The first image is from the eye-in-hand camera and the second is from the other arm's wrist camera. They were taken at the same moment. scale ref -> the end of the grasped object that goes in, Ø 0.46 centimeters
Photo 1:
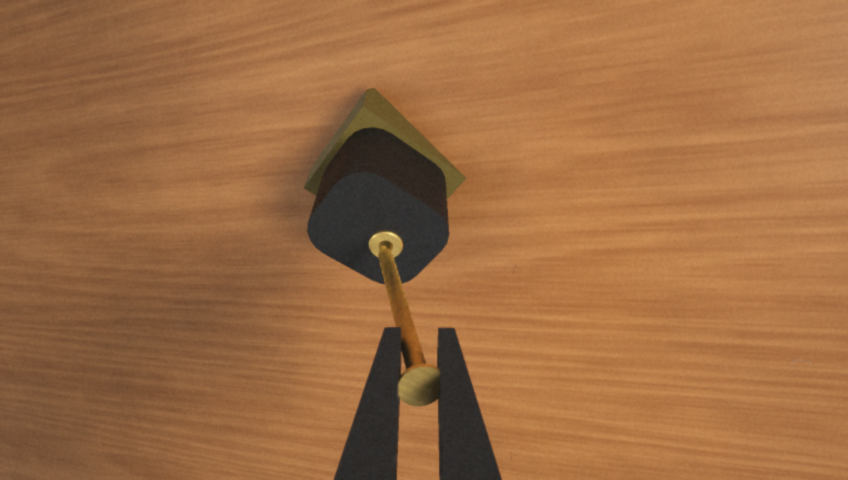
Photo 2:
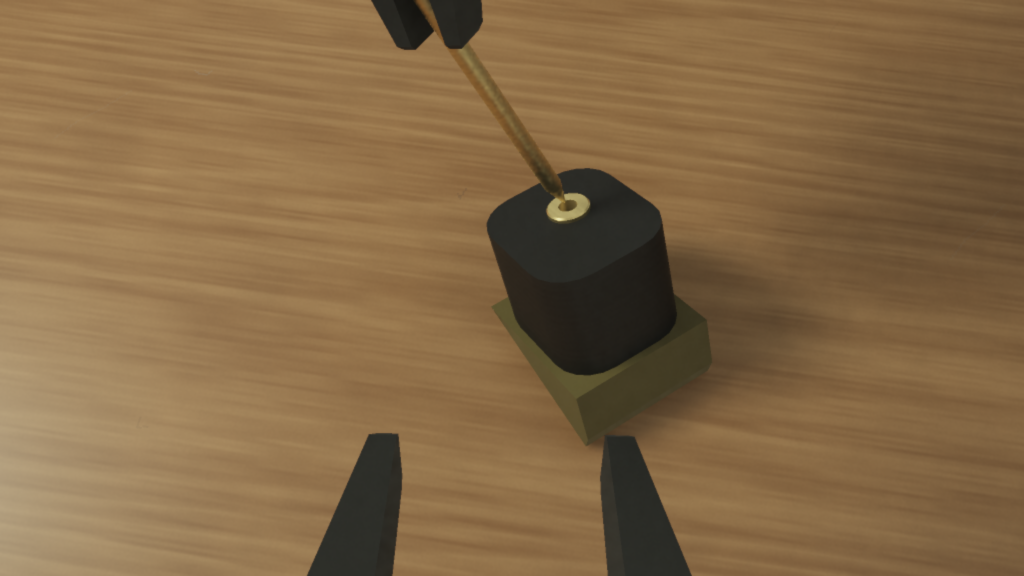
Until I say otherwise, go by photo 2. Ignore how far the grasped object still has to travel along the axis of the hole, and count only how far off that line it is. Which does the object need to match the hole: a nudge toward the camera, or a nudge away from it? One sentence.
It needs a nudge away from the camera.

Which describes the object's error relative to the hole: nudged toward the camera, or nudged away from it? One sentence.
It's nudged toward the camera.

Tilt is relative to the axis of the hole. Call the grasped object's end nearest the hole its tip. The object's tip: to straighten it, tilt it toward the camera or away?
Toward, by 7°.

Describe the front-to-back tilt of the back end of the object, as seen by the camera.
Leaning toward the camera

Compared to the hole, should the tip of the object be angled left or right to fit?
Left.

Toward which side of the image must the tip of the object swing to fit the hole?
Left

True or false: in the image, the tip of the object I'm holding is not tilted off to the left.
True
